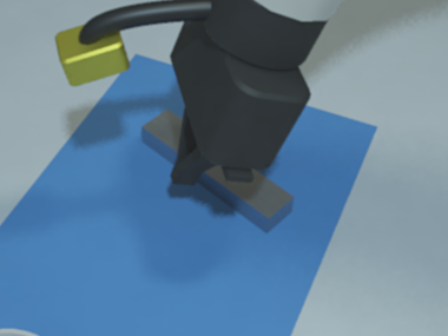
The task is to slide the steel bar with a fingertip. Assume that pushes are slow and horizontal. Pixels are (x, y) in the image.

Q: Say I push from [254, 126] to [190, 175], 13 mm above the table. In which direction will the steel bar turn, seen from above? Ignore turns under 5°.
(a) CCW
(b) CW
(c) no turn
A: a
